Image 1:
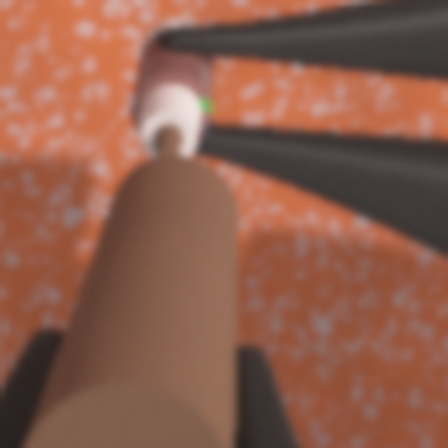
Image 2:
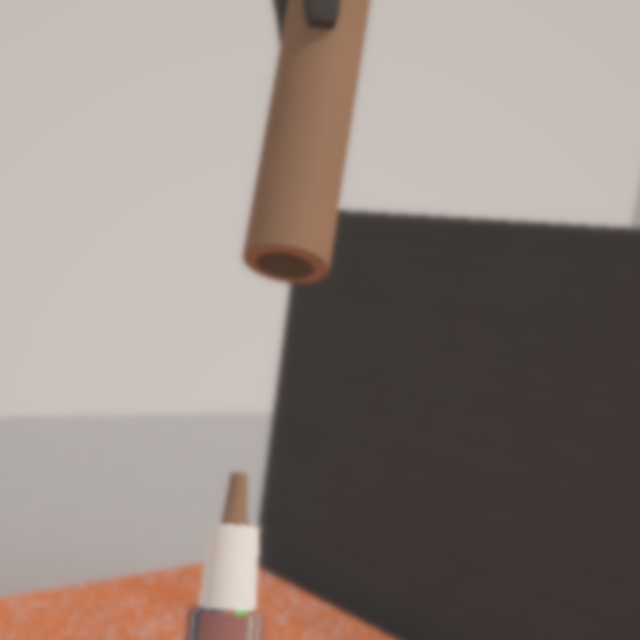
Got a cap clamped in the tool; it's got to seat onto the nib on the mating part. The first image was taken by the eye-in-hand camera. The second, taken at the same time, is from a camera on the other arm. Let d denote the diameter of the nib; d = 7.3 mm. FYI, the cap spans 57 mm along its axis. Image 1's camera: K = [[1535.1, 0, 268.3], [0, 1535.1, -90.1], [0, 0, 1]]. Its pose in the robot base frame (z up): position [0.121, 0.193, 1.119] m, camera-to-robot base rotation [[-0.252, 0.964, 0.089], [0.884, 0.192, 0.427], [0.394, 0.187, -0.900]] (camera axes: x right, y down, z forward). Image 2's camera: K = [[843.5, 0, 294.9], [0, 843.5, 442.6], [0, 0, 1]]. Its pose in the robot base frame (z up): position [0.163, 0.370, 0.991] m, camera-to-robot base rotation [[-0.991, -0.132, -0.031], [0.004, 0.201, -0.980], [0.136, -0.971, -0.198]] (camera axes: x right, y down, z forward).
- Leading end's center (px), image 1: (173, 217)
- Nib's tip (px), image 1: (166, 157)
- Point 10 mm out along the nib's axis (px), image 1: (163, 186)
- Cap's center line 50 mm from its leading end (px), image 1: (134, 436)
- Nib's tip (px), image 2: (238, 473)
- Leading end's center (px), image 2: (285, 266)
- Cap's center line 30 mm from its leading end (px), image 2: (317, 76)
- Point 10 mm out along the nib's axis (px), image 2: (245, 400)
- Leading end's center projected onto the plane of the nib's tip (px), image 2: (267, 475)
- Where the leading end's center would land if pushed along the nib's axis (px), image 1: (180, 126)

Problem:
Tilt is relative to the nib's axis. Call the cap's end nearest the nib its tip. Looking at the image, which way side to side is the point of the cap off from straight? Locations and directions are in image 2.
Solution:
Left

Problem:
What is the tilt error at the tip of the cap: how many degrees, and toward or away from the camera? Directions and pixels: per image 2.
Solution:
2° toward the camera

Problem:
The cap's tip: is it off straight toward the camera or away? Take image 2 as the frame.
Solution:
Toward, by 2°.

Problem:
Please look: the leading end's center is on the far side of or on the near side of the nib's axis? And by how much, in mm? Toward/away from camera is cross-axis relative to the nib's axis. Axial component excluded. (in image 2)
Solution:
Near side, 1 mm

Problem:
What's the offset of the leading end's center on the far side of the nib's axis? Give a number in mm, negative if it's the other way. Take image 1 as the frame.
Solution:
-4

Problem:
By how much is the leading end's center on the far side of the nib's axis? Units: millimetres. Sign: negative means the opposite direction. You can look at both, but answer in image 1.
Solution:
-4
